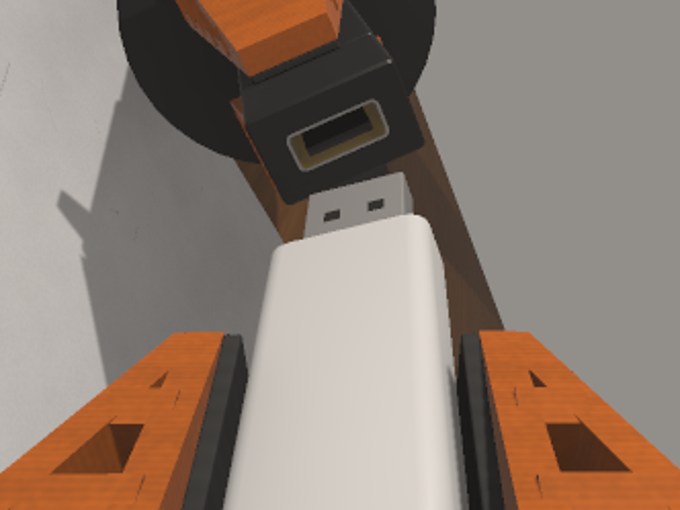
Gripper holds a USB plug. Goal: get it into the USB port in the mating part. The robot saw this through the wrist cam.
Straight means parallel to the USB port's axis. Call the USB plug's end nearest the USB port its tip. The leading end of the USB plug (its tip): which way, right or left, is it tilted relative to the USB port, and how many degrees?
Right, 14°
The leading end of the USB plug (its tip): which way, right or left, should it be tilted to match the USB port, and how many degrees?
Left, 14°
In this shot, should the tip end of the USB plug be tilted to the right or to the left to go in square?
It should be tilted to the left.
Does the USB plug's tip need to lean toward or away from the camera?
It needs to lean away from the camera.
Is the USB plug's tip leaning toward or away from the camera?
It's leaning toward the camera.
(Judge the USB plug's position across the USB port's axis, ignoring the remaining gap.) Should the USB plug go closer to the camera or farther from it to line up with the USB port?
Closer
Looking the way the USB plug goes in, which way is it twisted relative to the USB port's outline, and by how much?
Clockwise, 3°
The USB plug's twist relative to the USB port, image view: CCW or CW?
CW
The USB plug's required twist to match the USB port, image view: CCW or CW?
CCW
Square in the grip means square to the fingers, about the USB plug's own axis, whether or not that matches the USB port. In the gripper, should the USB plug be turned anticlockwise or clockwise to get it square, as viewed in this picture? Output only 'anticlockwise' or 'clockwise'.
clockwise
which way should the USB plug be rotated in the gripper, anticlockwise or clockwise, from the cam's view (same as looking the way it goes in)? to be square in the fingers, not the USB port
clockwise
